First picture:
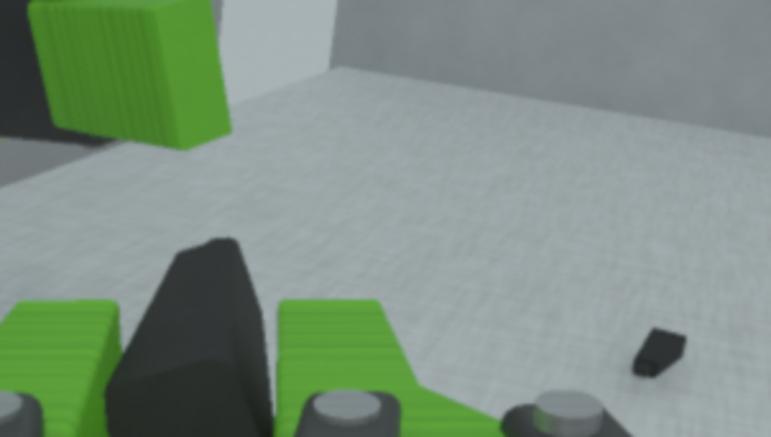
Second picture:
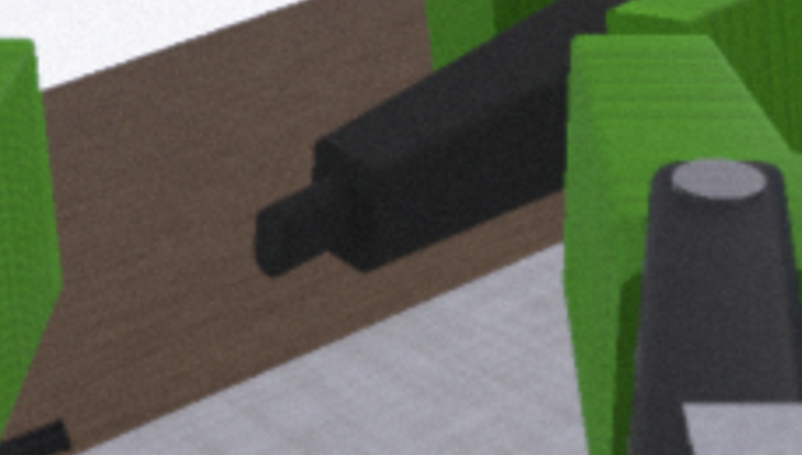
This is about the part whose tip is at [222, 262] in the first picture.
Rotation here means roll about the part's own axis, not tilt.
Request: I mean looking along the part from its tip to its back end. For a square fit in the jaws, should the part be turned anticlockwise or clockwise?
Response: anticlockwise

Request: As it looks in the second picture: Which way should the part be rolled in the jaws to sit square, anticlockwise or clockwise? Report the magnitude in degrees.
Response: 17° anticlockwise

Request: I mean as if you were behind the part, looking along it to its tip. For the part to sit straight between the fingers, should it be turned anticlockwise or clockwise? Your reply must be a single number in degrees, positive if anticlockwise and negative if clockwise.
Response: -17

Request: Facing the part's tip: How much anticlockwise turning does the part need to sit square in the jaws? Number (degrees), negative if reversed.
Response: 17
